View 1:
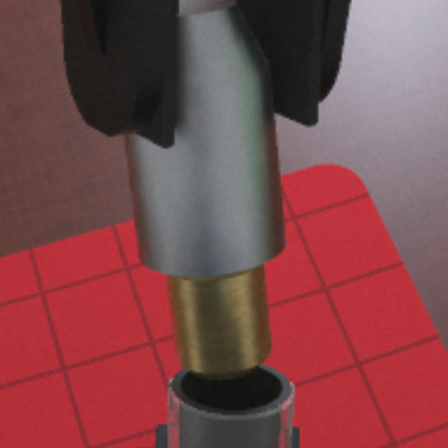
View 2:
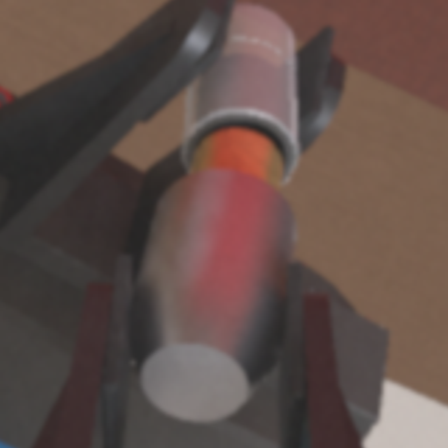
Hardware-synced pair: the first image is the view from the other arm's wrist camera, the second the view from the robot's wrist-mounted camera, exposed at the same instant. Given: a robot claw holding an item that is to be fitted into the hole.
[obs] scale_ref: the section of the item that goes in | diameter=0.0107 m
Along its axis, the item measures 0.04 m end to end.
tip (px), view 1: [225, 364]
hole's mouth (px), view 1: [231, 385]
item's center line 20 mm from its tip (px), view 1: [206, 195]
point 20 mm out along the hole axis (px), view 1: [238, 218]
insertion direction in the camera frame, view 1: [-0.05, 0.98, 0.19]
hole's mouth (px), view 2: [240, 156]
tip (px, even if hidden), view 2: [239, 159]
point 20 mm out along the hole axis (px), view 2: [237, 268]
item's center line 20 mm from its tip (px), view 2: [219, 259]
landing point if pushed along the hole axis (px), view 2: [239, 148]
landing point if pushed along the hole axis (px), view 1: [224, 381]
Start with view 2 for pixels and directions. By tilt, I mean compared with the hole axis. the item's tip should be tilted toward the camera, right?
yes
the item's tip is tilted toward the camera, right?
no
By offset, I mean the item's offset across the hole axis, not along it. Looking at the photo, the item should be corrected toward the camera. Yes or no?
No
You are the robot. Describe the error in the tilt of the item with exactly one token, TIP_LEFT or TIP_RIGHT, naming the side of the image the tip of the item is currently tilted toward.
TIP_RIGHT
